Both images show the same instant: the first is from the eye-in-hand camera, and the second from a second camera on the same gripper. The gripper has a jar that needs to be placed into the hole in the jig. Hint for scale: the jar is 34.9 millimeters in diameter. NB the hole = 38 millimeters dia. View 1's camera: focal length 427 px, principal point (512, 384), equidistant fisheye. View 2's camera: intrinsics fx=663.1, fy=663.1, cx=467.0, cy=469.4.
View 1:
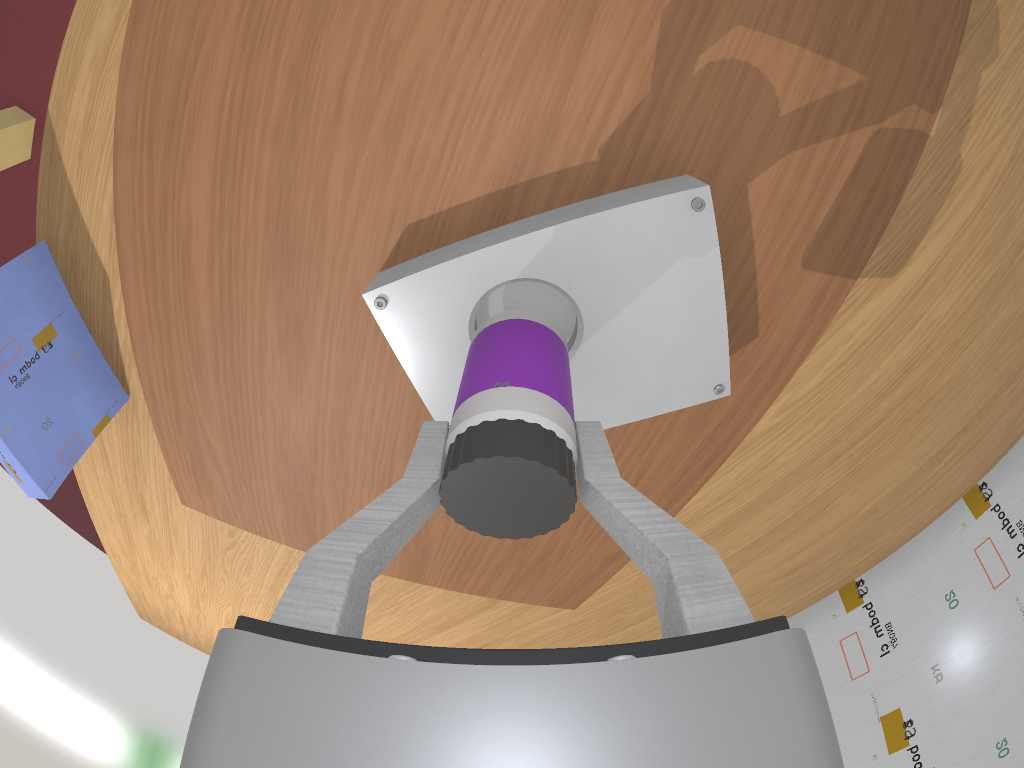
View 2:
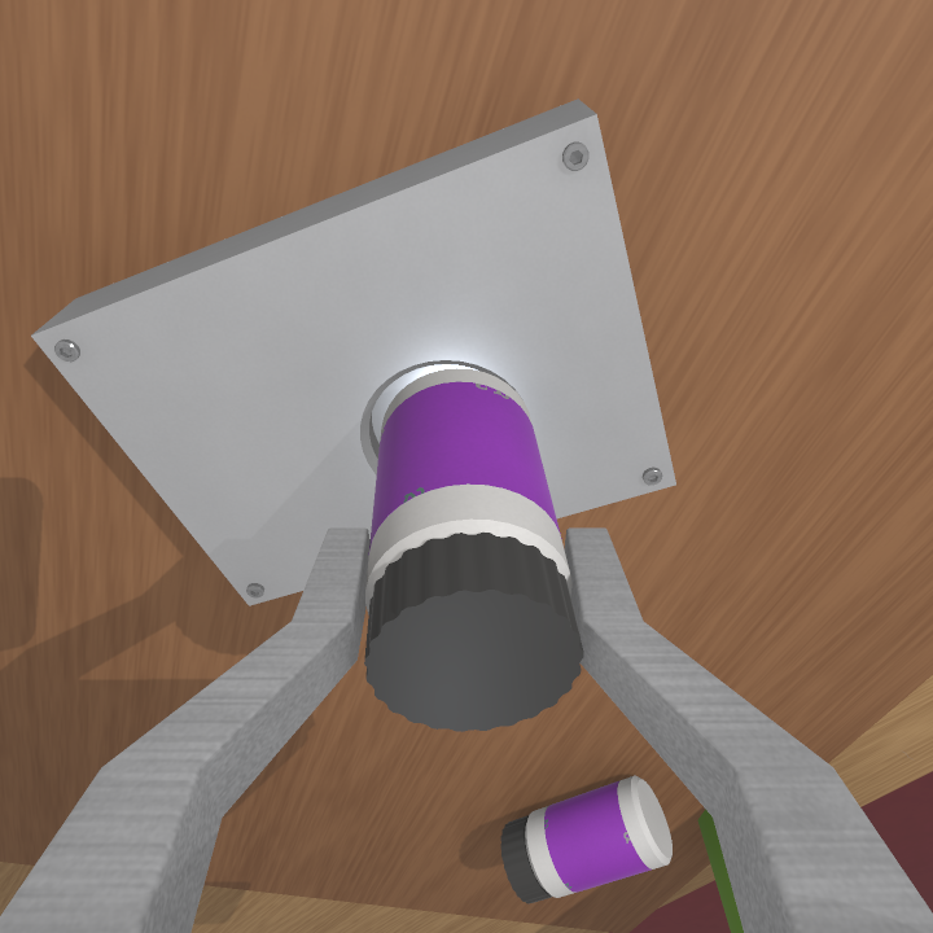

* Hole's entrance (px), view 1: (526, 331)
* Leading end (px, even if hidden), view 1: (518, 350)
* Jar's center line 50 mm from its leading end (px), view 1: (511, 452)
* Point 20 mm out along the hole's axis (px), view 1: (526, 362)
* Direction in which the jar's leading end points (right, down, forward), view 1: [0.05, -0.60, 0.80]
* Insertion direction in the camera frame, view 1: [0.02, -0.60, 0.80]
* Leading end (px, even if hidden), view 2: (456, 431)
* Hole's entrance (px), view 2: (446, 438)
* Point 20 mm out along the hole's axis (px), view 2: (446, 487)
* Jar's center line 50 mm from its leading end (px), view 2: (468, 586)
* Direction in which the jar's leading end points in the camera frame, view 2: [-0.05, -0.58, 0.81]
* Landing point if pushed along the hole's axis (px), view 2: (456, 420)
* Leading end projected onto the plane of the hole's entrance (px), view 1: (519, 343)
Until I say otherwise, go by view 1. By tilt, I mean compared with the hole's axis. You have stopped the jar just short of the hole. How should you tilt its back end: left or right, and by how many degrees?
Right, 2°
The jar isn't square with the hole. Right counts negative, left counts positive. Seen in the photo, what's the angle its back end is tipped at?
2°
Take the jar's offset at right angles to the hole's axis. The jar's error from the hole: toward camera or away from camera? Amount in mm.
Away from camera, 5 mm.
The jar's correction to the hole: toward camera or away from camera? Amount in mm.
Toward camera, 5 mm.
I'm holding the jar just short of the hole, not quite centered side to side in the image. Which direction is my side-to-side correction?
Rightward.
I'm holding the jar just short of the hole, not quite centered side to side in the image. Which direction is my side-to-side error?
Leftward.
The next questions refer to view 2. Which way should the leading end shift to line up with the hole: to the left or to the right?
Left
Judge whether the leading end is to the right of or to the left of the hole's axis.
Right
